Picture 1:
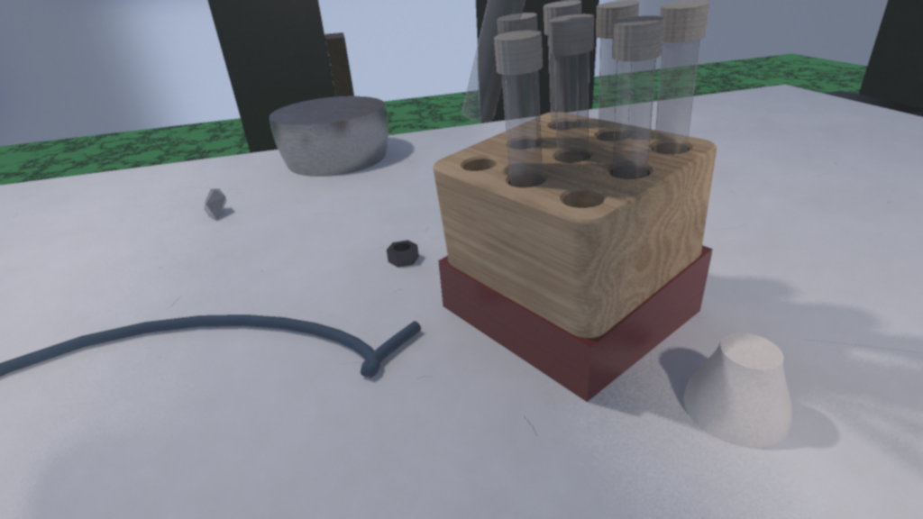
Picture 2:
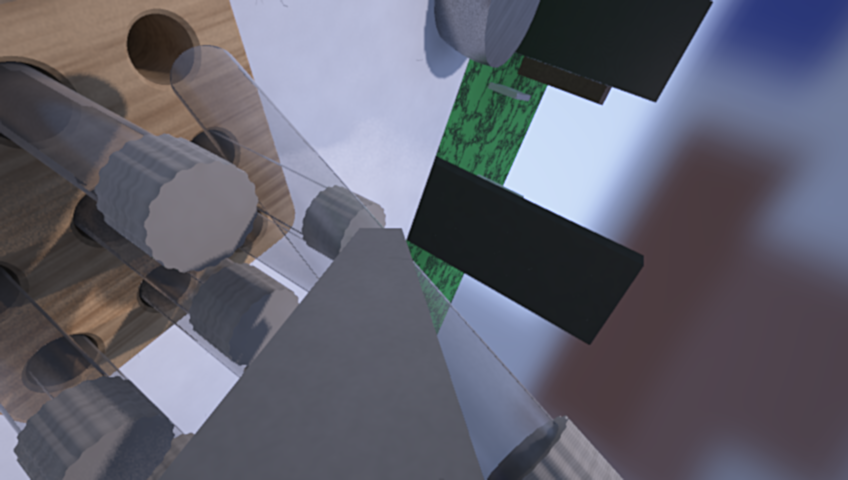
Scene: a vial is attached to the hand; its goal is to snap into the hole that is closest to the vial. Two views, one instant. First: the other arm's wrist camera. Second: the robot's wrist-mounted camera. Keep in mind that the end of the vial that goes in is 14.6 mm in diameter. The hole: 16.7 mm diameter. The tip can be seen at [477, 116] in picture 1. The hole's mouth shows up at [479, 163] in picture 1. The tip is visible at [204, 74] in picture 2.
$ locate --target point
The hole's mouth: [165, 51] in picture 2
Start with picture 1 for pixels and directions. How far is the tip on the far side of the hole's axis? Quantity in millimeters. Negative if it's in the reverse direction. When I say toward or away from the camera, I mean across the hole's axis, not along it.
-5.9
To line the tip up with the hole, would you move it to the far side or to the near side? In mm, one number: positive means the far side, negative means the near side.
5.9
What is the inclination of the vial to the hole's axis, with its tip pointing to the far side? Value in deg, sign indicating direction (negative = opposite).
1
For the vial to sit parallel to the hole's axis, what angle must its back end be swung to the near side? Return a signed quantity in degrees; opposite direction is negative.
-1
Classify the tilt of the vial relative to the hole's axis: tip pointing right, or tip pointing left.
Left
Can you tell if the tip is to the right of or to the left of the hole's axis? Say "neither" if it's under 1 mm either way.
Right
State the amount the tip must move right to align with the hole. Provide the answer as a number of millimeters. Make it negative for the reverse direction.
-1.4
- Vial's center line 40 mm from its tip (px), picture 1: [500, 24]
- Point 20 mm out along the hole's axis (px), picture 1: [474, 123]
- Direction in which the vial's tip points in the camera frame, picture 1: [-0.23, 0.81, 0.54]
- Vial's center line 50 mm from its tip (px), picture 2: [337, 236]
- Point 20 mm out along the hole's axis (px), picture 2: [215, 72]
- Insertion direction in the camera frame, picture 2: [-0.83, -0.42, 0.38]
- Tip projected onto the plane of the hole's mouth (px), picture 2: [139, 48]
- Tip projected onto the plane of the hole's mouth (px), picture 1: [482, 167]
